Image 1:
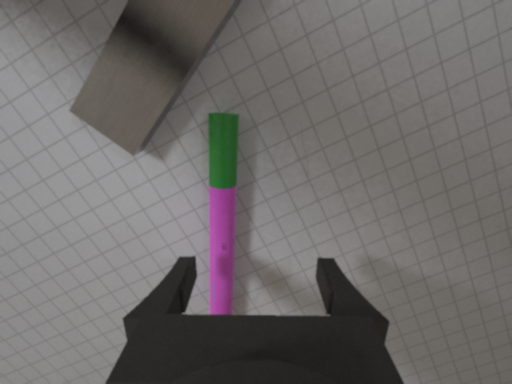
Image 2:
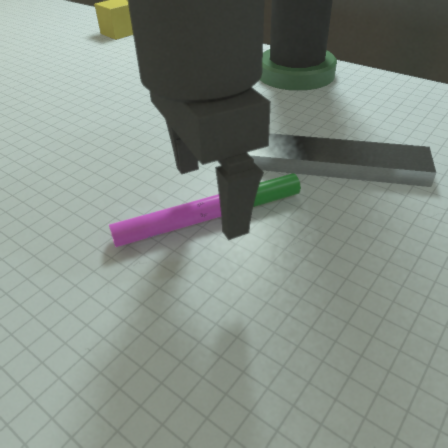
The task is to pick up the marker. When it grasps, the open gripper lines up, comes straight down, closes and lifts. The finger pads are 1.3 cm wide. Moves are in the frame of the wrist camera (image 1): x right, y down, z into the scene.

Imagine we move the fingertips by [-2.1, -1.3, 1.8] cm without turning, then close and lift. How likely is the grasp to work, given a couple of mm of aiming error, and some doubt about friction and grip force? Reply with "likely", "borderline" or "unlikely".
borderline

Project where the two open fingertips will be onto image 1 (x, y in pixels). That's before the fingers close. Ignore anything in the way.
[169, 236] and [275, 237]
